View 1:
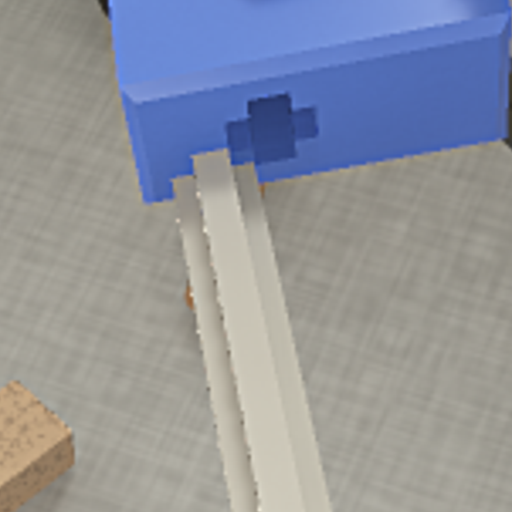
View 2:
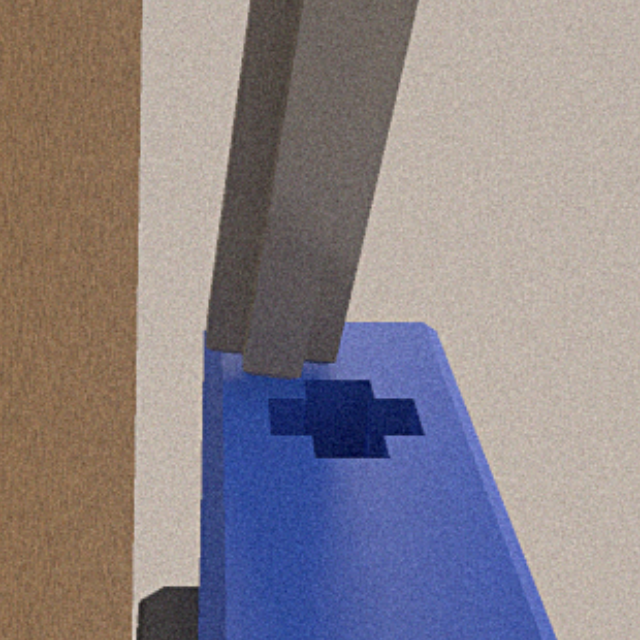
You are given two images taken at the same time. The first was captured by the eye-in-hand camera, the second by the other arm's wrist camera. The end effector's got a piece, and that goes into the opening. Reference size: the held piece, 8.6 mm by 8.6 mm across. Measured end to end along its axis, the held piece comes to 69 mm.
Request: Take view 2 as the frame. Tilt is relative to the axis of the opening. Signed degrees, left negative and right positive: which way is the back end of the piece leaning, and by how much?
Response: +7°

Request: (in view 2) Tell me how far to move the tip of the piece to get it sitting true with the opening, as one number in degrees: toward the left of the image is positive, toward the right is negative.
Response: -7°

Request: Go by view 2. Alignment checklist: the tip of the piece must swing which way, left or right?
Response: right

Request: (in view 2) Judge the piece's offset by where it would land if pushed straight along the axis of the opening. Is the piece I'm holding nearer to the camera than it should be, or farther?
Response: It's farther than it should be.

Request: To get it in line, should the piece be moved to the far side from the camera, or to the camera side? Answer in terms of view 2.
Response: To the camera side, 6.2 mm.

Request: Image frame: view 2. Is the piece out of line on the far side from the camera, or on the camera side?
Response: On the far side from the camera, 6.2 mm.

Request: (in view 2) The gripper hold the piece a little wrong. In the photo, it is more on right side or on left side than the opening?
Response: Left side

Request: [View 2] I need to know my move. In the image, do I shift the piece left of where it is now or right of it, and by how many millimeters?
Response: Right of it, 5.1 mm
